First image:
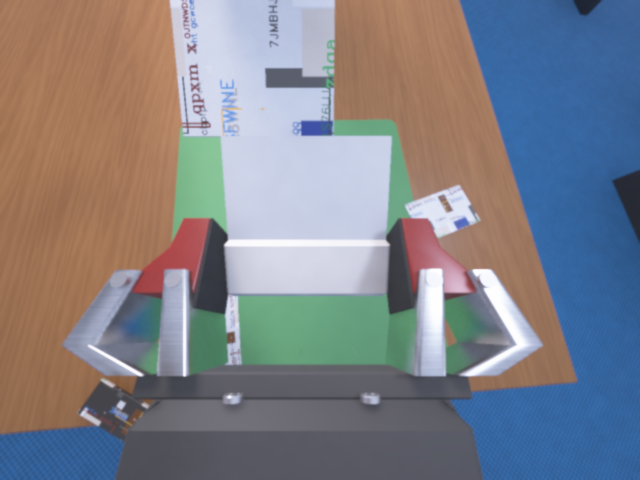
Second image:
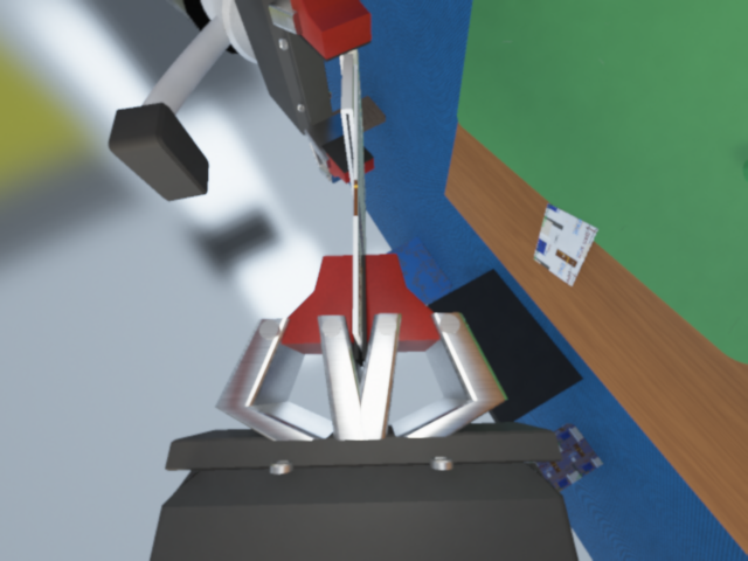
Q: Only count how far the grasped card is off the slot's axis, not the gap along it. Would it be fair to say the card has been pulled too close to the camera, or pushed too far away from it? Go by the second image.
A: pulled

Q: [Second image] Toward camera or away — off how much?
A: 18 mm toward the camera.

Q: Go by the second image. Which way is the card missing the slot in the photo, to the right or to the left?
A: It's missing it to the right.

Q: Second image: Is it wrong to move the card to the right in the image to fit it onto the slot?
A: Yes

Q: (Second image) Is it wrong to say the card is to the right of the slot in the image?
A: No
